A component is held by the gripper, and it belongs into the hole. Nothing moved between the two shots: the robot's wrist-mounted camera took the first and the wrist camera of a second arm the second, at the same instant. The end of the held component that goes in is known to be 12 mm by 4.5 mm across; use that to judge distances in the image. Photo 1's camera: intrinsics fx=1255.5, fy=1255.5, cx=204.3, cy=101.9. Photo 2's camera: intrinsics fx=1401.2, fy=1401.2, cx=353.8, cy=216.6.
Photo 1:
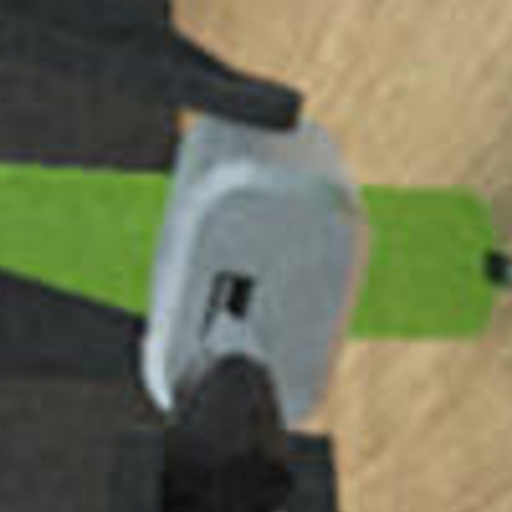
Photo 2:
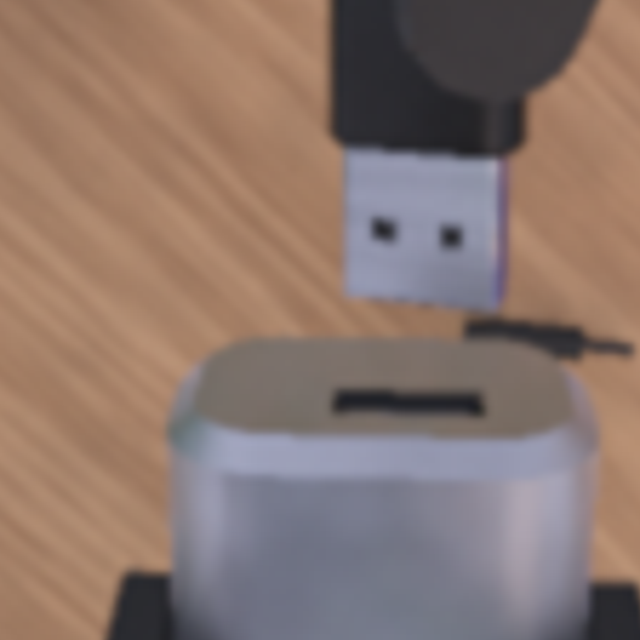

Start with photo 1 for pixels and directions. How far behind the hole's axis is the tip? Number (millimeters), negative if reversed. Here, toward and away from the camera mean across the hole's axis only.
1
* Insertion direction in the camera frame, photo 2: [-0.01, 0.95, 0.32]

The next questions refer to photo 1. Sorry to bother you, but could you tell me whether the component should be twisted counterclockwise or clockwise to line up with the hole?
Counterclockwise

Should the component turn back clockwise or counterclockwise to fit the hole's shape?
counterclockwise
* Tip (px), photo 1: (210, 361)
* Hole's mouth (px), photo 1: (225, 319)
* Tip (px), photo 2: (425, 296)
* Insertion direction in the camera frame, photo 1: [-0.01, -0.24, 0.97]
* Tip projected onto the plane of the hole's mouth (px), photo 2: (422, 412)
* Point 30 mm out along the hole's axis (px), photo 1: (231, 445)
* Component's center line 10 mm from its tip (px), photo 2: (427, 171)
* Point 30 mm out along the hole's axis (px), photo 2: (416, 36)
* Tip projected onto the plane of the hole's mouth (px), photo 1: (210, 325)
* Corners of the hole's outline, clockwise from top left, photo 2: (333, 388), (482, 391), (486, 417), (331, 414)
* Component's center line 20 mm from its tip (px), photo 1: (223, 451)
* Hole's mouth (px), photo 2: (408, 403)
